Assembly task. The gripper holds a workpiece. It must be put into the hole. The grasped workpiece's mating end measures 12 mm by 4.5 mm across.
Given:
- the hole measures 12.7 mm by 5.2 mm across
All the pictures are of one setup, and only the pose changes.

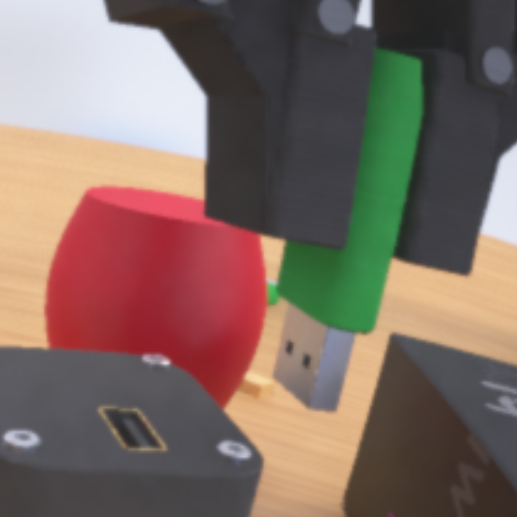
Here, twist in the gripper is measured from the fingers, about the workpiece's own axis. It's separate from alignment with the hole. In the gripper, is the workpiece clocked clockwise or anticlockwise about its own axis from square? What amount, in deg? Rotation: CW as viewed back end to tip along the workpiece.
0 degrees
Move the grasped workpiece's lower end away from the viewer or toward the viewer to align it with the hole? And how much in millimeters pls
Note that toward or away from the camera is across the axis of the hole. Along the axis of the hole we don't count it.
10.6 mm toward
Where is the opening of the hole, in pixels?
(131, 428)

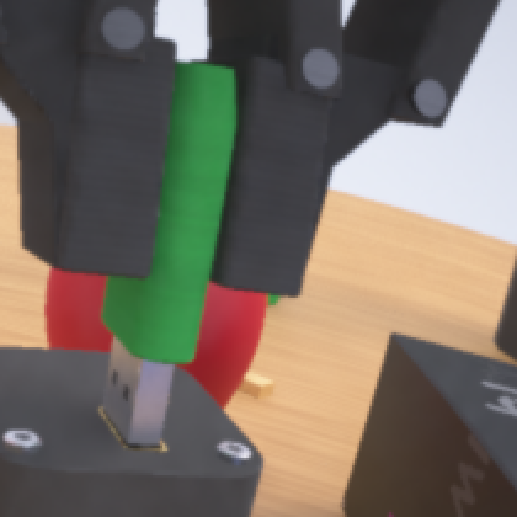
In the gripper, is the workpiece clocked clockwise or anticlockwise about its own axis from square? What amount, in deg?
0 degrees
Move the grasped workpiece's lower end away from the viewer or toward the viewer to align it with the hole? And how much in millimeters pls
0.1 mm toward
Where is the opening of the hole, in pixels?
(131, 428)

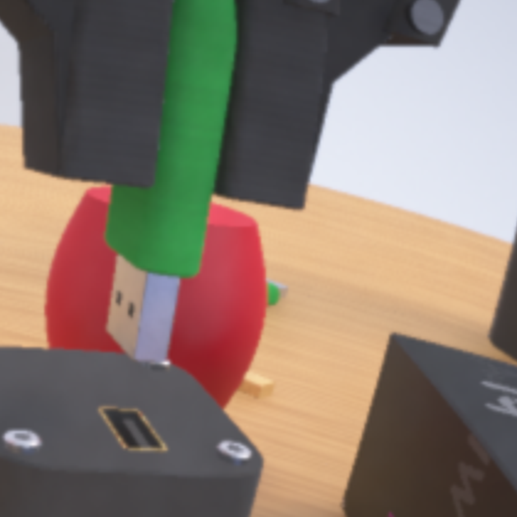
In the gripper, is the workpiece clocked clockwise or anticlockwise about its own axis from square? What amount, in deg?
0 degrees
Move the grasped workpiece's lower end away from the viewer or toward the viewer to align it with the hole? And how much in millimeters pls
3.4 mm toward
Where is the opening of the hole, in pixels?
(131, 428)

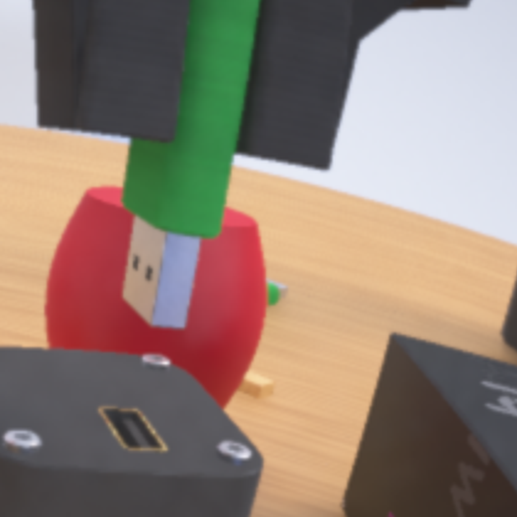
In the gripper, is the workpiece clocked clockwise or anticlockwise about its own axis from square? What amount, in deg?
0 degrees
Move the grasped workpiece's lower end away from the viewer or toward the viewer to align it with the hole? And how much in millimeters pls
0.0 mm
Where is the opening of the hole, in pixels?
(131, 428)

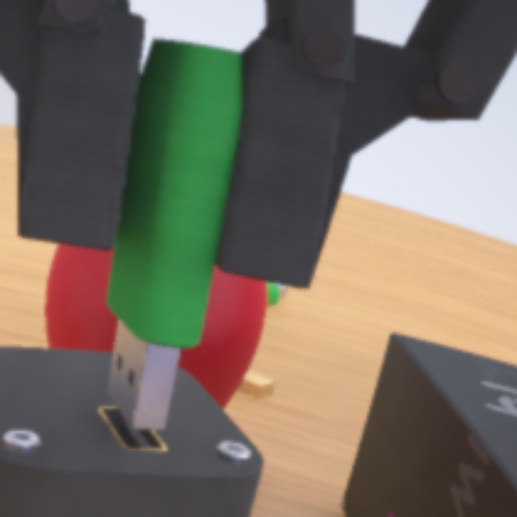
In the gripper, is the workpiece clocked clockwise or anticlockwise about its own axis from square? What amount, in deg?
18 degrees anticlockwise
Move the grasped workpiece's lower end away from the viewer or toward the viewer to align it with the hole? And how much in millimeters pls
0.0 mm
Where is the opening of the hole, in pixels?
(131, 428)

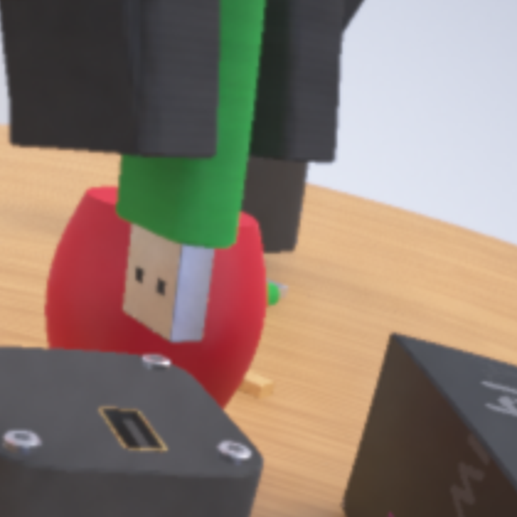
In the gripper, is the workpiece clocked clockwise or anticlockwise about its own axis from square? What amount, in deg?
18 degrees clockwise
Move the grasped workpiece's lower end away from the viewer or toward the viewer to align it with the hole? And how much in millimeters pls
4.3 mm away
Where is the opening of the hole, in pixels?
(131, 428)

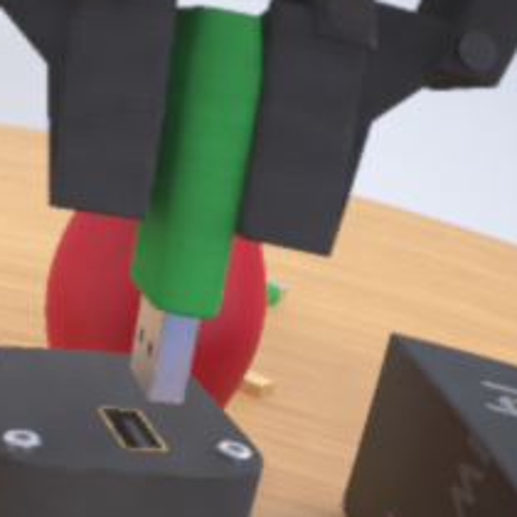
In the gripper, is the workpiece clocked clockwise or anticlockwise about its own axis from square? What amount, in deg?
10 degrees anticlockwise
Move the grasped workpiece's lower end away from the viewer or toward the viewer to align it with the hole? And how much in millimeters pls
1.1 mm away
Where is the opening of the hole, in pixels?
(131, 428)
